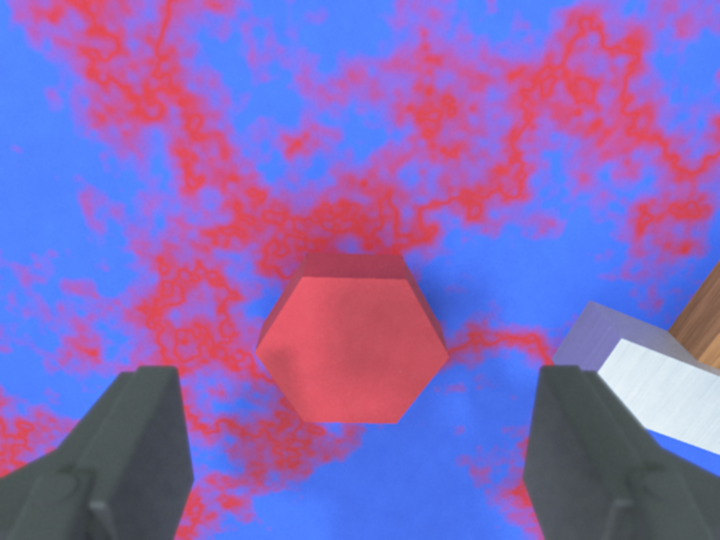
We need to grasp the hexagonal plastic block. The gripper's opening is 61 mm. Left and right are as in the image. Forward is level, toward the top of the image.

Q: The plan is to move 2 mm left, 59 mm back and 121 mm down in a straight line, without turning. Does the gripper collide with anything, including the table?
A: Yes
